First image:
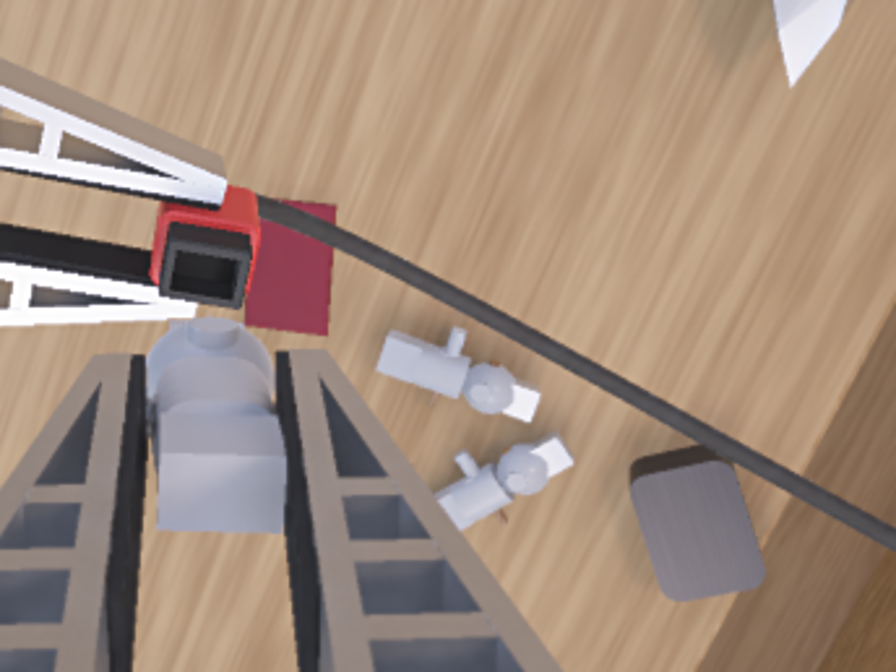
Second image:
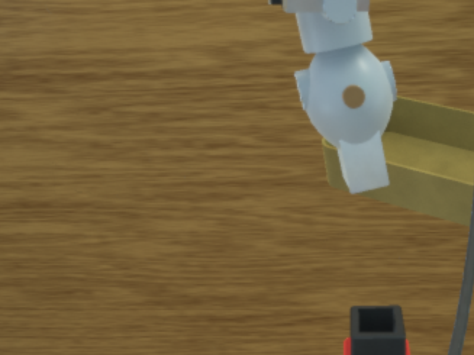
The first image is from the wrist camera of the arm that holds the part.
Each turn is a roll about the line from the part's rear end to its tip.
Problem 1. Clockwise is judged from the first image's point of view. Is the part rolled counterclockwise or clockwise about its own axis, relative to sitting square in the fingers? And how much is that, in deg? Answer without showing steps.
Clockwise, 4°
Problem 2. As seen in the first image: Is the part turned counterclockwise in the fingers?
No
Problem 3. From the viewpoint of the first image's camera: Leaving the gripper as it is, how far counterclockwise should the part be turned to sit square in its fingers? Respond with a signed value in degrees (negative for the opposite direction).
4
